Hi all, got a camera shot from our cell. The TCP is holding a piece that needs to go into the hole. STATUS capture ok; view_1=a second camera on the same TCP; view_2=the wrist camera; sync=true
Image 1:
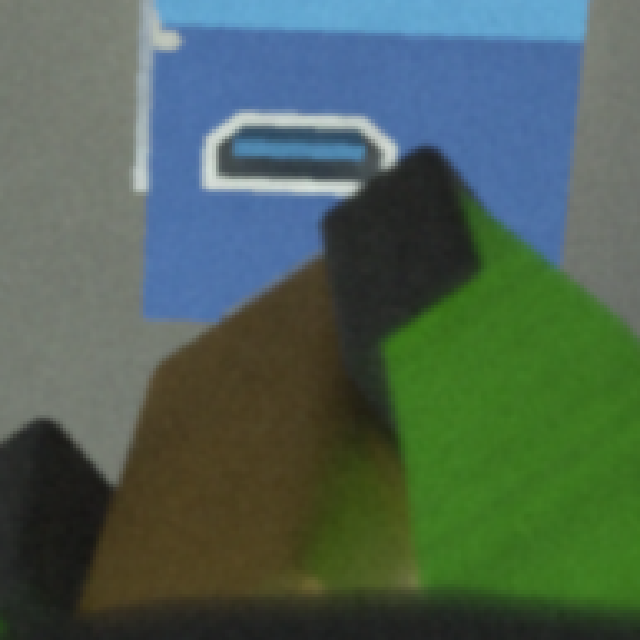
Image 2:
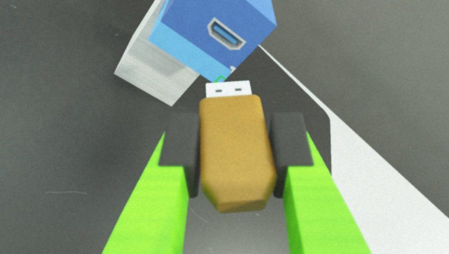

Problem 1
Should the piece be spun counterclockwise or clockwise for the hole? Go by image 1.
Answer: Clockwise

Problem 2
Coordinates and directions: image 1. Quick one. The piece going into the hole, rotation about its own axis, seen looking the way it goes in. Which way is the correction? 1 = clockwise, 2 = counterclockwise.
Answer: 1

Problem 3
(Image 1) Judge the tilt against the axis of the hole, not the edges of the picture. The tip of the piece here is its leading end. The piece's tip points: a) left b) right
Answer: b

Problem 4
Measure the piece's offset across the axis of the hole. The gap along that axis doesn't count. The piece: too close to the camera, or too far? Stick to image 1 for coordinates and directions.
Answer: Too close

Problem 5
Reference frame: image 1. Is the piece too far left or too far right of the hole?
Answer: left

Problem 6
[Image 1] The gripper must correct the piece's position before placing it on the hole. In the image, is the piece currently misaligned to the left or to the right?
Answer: To the left

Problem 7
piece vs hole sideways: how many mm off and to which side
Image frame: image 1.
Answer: 2.0 mm, left
